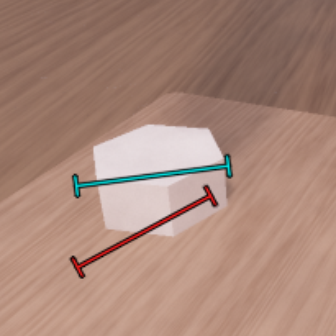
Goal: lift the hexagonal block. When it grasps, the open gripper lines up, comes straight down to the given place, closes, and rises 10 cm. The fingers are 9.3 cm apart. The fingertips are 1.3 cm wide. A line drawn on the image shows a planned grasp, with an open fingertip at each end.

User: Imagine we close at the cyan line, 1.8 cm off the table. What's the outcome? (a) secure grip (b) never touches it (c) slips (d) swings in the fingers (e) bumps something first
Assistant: a
